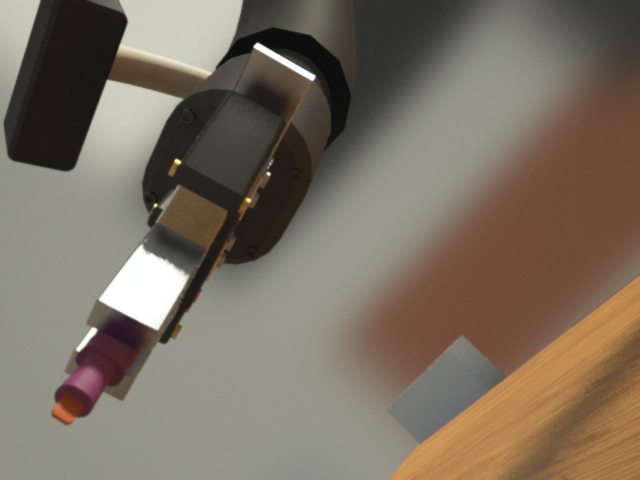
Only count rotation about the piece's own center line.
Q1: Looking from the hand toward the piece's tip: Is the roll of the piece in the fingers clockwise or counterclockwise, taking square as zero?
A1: Counterclockwise
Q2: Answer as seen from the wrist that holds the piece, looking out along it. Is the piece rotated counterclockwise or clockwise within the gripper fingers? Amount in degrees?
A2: Counterclockwise, 8°
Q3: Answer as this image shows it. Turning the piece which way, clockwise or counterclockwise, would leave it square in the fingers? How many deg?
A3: Counterclockwise, 8°
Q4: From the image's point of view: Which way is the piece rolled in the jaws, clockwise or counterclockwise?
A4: Clockwise
